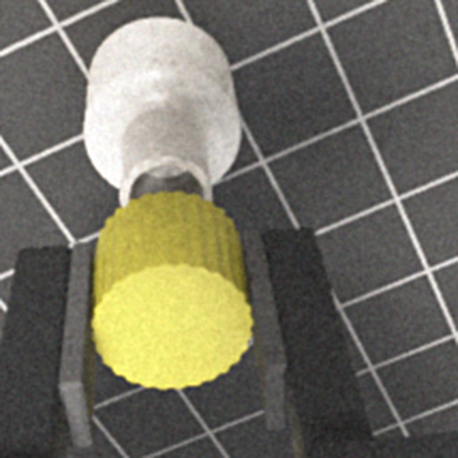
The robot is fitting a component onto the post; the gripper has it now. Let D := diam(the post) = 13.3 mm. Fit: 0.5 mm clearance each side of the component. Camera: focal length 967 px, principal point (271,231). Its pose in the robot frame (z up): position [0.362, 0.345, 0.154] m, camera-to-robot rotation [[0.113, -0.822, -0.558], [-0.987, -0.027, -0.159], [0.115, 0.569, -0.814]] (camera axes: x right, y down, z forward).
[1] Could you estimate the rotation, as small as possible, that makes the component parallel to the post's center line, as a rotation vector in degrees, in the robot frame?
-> [0, -1, 0]
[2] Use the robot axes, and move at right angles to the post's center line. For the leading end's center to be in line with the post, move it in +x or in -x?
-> +x
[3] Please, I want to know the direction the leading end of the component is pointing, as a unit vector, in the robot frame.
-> [-0.01, 0.00, -1.00]
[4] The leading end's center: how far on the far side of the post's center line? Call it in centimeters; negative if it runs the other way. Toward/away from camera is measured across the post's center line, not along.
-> 0.1
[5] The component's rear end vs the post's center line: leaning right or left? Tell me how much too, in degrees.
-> 0 deg
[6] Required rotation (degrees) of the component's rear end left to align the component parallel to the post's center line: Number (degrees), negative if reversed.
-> 0
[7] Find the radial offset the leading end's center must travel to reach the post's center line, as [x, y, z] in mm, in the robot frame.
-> [1.2, 0.1, 0.0]
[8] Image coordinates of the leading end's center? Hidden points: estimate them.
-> (169,252)
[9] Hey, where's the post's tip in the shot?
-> (166,197)
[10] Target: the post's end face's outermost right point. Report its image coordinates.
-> (212,195)
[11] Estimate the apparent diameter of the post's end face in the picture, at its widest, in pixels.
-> 92 px
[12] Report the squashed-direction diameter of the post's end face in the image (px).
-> 77 px
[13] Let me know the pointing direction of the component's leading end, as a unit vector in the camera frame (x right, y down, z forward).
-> [-0.12, -0.56, 0.82]
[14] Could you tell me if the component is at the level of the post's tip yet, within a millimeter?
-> no
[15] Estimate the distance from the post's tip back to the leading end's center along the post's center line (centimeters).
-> 1.2 cm
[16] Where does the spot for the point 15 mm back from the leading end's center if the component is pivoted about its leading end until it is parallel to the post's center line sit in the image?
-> (172,324)
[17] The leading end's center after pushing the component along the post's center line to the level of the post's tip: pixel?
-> (166,204)
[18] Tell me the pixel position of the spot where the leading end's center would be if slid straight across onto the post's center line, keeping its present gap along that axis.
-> (168,244)
